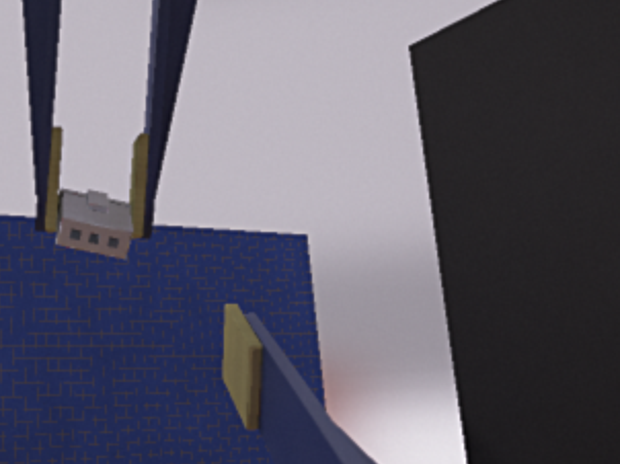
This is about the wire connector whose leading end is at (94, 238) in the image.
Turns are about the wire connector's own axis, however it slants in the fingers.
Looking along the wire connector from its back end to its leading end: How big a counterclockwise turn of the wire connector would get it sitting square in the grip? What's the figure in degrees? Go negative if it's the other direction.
-8.8
